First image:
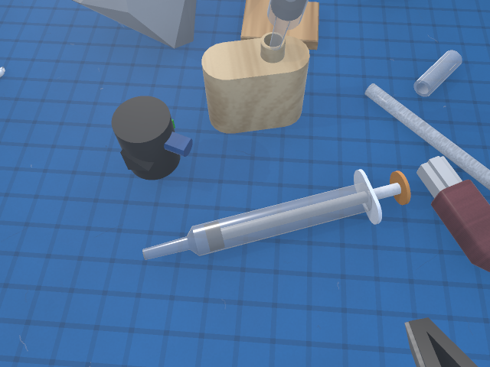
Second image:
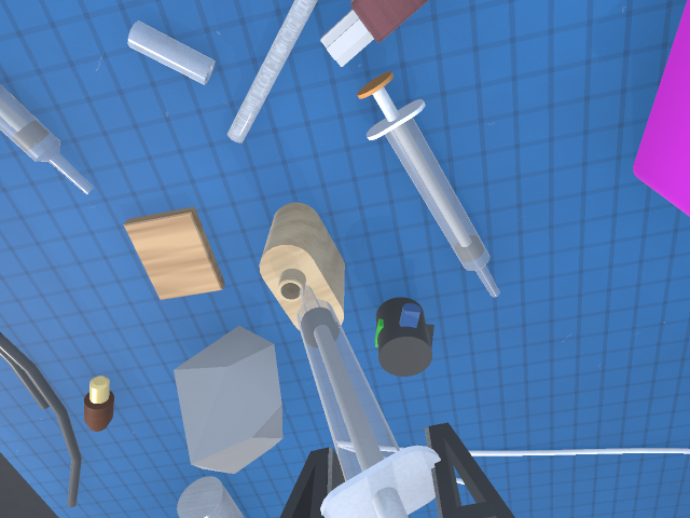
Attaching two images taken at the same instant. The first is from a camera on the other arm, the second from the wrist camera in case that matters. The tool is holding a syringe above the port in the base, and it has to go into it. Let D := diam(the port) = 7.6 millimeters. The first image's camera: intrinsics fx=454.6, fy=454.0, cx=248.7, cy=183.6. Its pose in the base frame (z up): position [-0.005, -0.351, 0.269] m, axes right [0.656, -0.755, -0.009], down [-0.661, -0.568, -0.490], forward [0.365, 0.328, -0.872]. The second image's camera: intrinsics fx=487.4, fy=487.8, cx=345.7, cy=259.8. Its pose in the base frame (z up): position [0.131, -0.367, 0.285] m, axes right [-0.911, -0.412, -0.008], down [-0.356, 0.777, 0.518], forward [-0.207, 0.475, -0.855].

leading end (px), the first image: (275, 45)
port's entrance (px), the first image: (273, 40)
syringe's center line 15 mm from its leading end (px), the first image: (281, 24)
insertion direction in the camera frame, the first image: [0.01, 0.49, 0.87]
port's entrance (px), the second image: (290, 291)
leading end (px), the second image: (305, 290)
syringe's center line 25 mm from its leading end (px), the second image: (317, 322)
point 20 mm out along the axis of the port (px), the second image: (284, 325)
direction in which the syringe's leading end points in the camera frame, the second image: [-0.23, -0.34, 0.91]
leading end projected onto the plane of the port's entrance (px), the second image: (306, 286)
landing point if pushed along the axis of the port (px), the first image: (274, 51)
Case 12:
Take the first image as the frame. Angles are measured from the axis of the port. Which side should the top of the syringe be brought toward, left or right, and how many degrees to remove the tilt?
Left, 7°
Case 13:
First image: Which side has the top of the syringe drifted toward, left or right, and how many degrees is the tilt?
Right, 7°
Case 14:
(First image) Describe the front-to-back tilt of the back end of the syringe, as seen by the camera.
Leaning toward the camera
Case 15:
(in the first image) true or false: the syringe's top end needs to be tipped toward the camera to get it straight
false
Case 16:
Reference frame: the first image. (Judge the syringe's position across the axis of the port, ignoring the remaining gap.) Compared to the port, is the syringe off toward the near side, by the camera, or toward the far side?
Toward the near side, 6 mm.
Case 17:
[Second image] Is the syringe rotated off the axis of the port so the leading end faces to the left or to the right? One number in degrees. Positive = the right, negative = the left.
-11
